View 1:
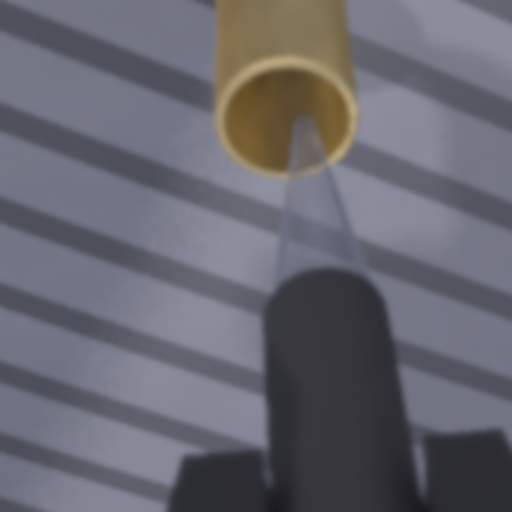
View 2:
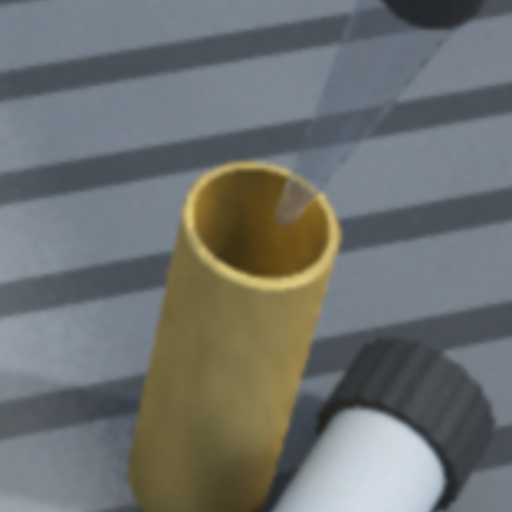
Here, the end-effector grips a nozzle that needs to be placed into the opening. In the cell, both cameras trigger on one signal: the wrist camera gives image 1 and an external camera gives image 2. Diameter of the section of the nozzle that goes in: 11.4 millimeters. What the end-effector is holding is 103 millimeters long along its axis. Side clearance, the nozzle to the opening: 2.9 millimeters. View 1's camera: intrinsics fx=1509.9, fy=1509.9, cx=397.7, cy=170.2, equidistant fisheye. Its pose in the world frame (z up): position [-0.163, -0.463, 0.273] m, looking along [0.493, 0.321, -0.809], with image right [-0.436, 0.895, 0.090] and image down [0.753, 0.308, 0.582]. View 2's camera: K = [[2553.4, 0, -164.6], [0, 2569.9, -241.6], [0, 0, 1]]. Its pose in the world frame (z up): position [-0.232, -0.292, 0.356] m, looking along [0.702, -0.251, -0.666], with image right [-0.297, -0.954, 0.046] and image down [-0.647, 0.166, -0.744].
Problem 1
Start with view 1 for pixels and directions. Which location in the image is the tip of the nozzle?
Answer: (304,123)

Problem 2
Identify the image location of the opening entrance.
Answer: (287,121)

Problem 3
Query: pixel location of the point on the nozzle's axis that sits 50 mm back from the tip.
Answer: (325,320)

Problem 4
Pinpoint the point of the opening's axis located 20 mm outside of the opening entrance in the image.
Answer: (291,211)

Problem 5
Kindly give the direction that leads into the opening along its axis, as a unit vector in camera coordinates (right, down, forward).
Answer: [-0.09, -0.58, 0.81]

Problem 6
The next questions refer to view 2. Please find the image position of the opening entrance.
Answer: (261,222)

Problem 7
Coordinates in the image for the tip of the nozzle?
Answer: (284,217)

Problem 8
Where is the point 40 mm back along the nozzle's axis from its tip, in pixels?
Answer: (393,34)

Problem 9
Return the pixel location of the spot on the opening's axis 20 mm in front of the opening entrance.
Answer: (287,116)

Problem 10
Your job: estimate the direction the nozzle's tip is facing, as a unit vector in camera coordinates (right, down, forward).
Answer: [-0.16, 0.63, 0.76]

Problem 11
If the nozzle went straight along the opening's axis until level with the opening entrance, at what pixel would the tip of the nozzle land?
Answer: (275,252)

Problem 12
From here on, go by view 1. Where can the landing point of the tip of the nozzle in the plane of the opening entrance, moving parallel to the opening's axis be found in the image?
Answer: (302,94)

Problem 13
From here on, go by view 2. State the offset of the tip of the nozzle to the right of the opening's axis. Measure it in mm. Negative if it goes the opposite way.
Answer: 2.6

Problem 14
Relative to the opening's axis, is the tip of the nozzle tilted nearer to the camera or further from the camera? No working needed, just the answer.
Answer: Further

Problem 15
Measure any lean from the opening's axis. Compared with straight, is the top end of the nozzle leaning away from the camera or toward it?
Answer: Toward

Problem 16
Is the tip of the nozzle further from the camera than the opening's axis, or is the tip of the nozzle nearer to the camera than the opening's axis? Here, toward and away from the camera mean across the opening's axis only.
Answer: Nearer

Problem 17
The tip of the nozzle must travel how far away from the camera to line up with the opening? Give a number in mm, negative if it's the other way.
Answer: 3.9

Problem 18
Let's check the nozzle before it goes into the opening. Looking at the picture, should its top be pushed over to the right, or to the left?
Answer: Left

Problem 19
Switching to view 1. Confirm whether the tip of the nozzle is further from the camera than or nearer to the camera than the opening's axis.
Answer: Nearer
